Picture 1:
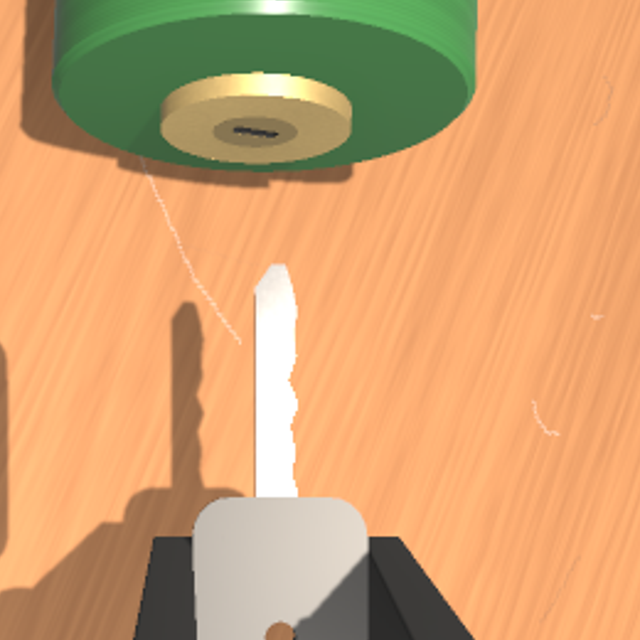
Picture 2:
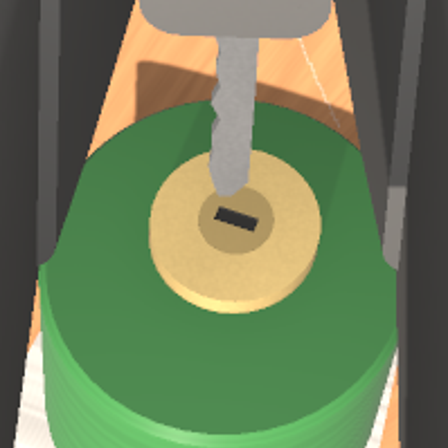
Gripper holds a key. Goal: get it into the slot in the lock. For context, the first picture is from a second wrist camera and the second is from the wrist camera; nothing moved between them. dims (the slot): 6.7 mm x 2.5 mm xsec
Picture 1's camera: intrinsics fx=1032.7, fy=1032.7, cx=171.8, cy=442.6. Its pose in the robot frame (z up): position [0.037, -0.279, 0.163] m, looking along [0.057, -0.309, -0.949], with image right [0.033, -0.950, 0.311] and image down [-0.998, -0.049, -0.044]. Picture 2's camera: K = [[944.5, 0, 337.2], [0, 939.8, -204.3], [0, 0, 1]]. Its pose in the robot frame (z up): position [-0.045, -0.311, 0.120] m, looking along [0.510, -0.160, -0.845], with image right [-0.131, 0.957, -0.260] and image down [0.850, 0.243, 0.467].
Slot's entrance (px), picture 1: [255, 132]
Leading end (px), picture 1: [277, 265]
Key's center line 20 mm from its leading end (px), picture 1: [278, 418]
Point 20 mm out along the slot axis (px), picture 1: [251, 271]
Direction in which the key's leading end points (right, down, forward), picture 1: [0.00, -1.00, 0.05]
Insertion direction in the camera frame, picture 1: [0.03, -1.00, 0.06]
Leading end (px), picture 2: [225, 190]
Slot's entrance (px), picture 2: [236, 219]
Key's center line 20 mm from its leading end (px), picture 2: [231, 88]
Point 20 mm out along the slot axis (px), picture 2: [246, 135]
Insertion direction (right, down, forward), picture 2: [-0.13, 0.85, 0.51]
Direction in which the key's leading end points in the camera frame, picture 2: [-0.10, 0.86, 0.50]
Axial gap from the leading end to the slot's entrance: 21.6 mm
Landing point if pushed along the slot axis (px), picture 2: [215, 282]
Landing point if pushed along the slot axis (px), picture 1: [282, 104]
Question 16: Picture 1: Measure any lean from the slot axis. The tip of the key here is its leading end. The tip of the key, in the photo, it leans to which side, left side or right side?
left
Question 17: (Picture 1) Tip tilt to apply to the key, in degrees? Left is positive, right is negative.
-2°
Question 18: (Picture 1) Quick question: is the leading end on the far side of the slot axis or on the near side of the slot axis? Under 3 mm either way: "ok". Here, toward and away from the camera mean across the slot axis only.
Near side
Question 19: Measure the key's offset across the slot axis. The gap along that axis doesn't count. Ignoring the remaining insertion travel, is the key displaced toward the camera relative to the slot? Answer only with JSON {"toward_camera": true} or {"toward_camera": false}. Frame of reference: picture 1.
{"toward_camera": true}
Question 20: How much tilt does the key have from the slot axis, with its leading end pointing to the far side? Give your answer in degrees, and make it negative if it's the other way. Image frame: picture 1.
-1
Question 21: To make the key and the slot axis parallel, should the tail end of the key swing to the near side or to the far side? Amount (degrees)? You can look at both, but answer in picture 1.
Near side, 1°
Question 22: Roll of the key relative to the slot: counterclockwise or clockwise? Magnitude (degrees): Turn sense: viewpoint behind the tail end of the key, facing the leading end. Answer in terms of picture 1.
Counterclockwise, 18°
